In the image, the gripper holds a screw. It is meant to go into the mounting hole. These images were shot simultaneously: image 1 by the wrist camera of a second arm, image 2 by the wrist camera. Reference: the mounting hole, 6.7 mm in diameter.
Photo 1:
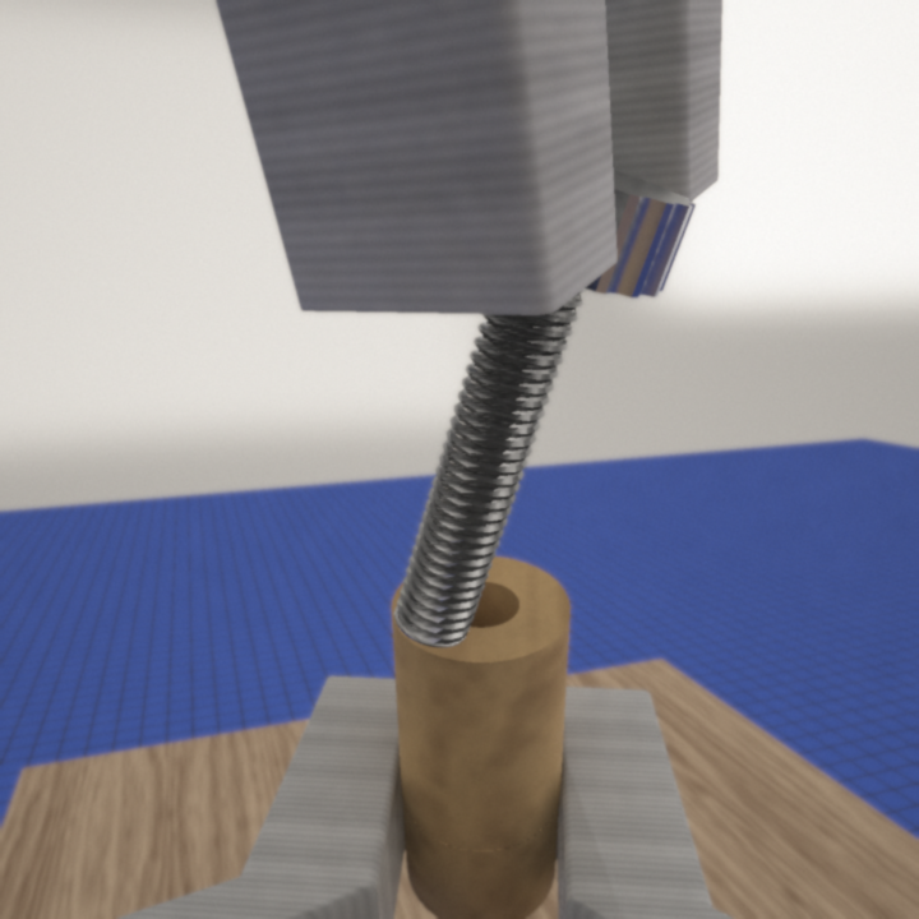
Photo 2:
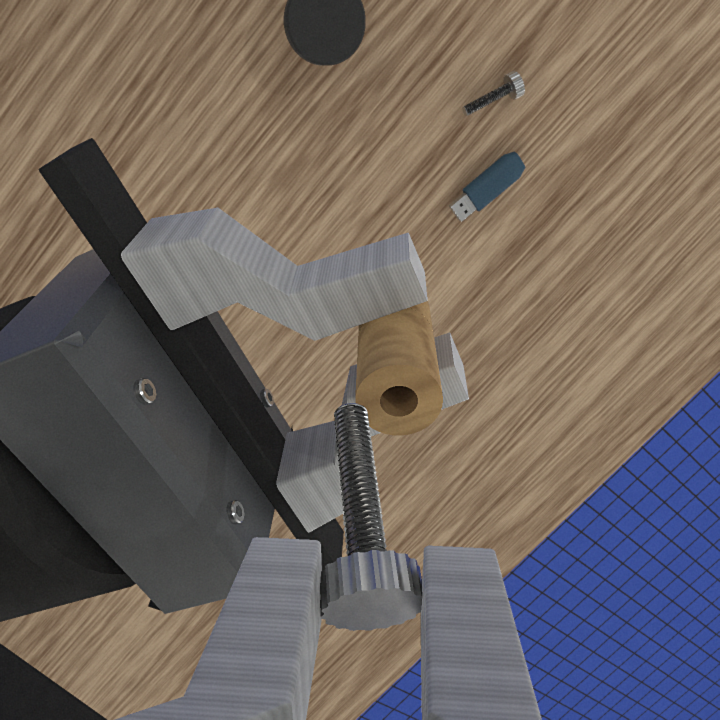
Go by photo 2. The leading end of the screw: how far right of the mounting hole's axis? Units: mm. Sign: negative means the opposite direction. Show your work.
Tip at (350, 412), mounting hole at (399, 401)
Gap along the axis ≈ 3.5 mm
Pushed straight in, it lands at (351, 400)
Its miss has a component of 47.7 px left
Scale that way ≈ 5.66 px/mm
Offset = 47.7 / 5.66 = 8.4 mm
Final answer: -8.4
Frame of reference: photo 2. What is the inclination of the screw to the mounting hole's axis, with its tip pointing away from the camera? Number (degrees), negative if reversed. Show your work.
Tip at (350, 412)
30 mm back along its center line: (369, 580)
If it were straight, that would be at (343, 550)
The difference has a component of 36.6 px away from the camera
At about 4.89 px/mm, that's 36.6 / 4.89 = 7.5 mm
Its tail end leans asin(7.5 / 30) = 14° that way, so its tip points towards the camera
Final answer: -14
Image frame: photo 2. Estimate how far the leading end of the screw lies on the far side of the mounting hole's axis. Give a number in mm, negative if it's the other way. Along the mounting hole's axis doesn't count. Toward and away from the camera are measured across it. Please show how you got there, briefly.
Photo 2: tip at (350, 412), mounting hole at (399, 401)
Photo 1: tip at (430, 623), mounting hole at (480, 603)
Let g be the gap along the axis, d the offset away from photo 2's camera, and s the offset to the right in photo 2
s ≈ -8.4 mm
In photo 2 it looks 1.6 mm out along the axis: 0.59 g + 0.8 d + 0.05 s = 1.6
In photo 1 it looks -1.5 mm out along the axis: 0.81 g - 0.26 d + 0.53 s = -1.5
Solving: g = 3.6 mm, d = -0.1 mm
Final answer: -0.1
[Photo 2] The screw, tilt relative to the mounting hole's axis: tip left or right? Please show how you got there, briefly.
Tip at (350, 412)
30 mm back along its center line: (369, 580)
If it were straight, that would be at (343, 550)
The difference has a component of 25.9 px right
At about 7.32 px/mm, that's 25.9 / 7.32 = 3.5 mm
Its tail end leans asin(3.5 / 30) = 7° that way, so its tip points left
Final answer: Left
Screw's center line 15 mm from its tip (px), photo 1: (485, 453)
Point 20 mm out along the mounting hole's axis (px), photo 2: (403, 480)
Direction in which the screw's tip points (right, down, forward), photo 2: [-0.10, -0.73, 0.67]
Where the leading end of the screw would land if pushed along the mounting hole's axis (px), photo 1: (432, 660)
